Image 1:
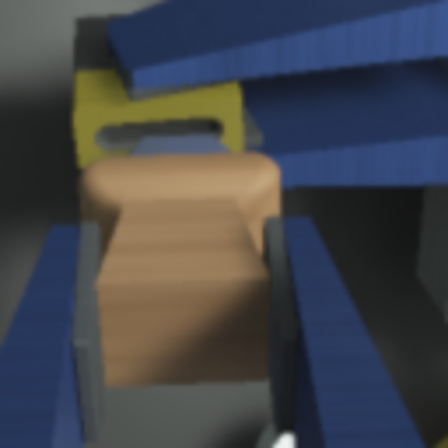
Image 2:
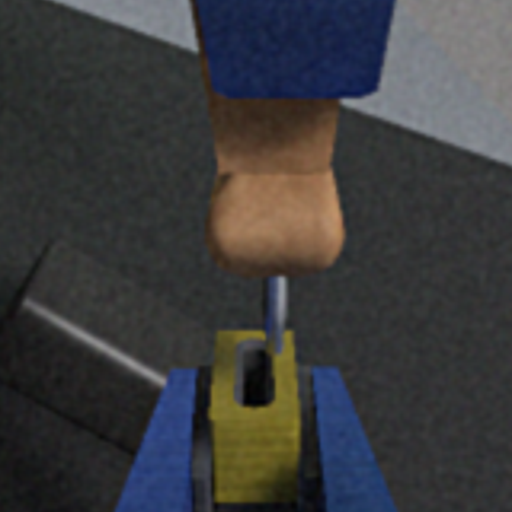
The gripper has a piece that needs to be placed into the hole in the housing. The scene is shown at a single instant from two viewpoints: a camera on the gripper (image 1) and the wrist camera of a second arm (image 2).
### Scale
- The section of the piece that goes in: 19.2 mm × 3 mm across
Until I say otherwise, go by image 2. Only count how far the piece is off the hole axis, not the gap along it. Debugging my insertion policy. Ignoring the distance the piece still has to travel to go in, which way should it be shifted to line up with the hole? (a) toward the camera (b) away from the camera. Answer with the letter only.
b

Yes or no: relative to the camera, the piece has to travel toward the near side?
No

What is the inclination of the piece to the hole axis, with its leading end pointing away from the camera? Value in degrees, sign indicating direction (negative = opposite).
-2.6

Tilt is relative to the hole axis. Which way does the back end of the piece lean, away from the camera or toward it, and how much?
Away from the camera, 2.6 degrees.

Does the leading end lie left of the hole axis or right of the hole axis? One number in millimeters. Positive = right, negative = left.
2.8

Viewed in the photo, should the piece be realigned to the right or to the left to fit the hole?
Left
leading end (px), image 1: [178, 140]
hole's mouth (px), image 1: [159, 134]
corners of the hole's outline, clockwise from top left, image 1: [100, 130], [216, 120], [217, 138], [102, 147]
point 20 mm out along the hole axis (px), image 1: [166, 207]
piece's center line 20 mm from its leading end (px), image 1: [181, 217]
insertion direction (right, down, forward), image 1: [-0.08, -0.60, 0.79]
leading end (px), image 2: [274, 337]
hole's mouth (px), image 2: [254, 370]
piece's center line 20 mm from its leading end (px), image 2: [274, 190]
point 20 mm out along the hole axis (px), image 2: [253, 234]
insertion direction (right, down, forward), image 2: [0.00, 0.91, 0.41]
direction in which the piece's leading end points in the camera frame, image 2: [0.00, 0.93, 0.37]
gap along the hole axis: 6.4 mm
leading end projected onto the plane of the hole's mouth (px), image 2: [274, 380]
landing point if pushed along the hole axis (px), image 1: [176, 118]
